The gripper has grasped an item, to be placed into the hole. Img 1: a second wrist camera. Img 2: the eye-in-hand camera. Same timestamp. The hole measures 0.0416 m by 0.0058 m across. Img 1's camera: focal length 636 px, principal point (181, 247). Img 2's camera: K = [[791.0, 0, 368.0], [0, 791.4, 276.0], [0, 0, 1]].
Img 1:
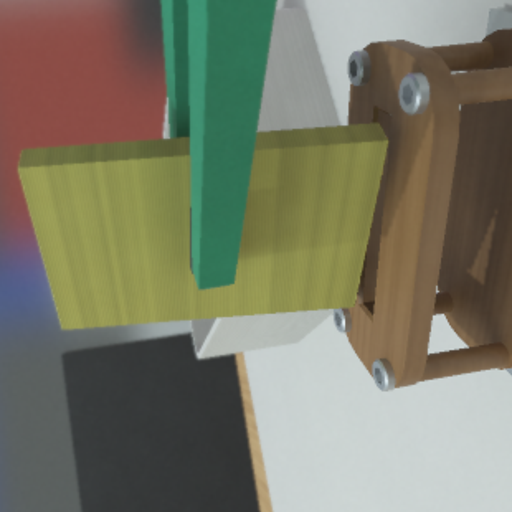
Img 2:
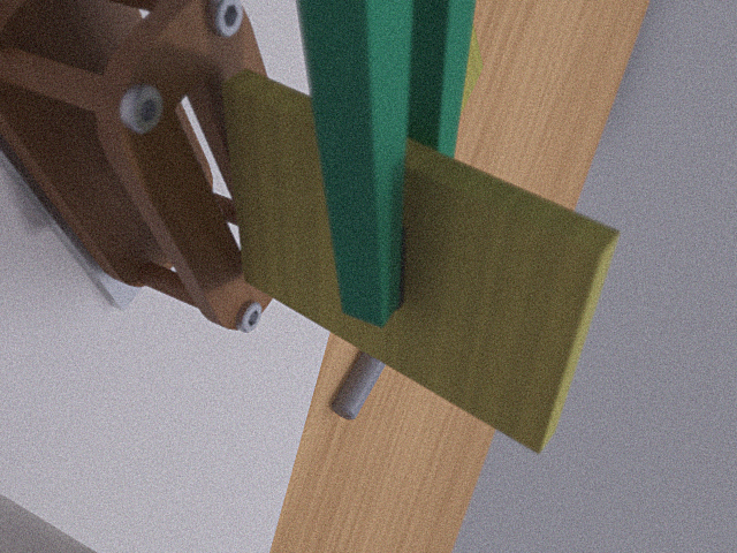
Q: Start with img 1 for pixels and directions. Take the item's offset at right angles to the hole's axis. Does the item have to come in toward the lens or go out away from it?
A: out
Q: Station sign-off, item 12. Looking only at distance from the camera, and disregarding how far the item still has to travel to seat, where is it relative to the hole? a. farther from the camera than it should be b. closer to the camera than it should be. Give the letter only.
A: b
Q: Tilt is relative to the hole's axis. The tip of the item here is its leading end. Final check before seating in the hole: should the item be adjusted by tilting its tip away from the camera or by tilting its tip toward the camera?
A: It should be adjusted by tilting its tip 7° away from the camera.
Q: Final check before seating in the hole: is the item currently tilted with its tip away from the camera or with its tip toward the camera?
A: It is tilted with its tip 7° toward the camera.
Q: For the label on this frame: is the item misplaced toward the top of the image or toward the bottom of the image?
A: Bottom
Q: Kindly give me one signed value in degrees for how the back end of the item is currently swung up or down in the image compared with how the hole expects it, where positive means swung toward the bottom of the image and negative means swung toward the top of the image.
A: -3°
